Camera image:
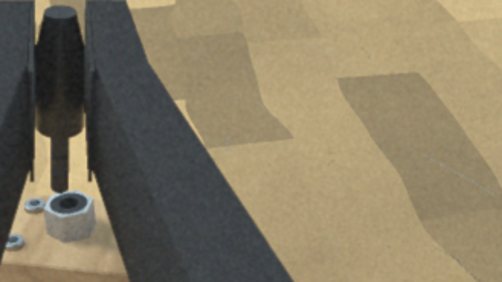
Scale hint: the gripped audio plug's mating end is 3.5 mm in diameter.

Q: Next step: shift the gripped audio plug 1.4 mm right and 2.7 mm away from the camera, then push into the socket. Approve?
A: No. Tilt the gripped audio plug's rear end 6° left and 3° away from the camera, pivoting on its bottom. Then make that move, and push it straight in.

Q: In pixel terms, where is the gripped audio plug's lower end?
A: (59, 189)

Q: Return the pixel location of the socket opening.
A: (68, 203)

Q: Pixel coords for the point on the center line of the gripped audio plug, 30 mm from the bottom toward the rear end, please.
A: (60, 49)

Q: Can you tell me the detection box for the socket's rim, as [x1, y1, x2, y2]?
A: [58, 197, 78, 209]

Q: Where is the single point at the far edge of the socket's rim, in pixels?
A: (68, 198)

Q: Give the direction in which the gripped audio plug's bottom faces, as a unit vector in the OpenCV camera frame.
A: [-0.02, 0.87, 0.50]

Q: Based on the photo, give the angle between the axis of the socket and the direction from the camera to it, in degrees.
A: 58°

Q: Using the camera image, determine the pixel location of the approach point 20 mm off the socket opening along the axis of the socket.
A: (58, 113)

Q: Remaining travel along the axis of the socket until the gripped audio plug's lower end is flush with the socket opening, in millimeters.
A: 5.0 mm

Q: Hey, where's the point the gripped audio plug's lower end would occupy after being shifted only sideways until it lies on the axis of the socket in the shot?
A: (66, 181)

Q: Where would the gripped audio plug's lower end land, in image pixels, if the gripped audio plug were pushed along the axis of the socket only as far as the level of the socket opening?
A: (62, 211)

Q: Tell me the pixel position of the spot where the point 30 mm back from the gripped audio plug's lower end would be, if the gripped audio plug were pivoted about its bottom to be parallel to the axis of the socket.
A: (43, 46)
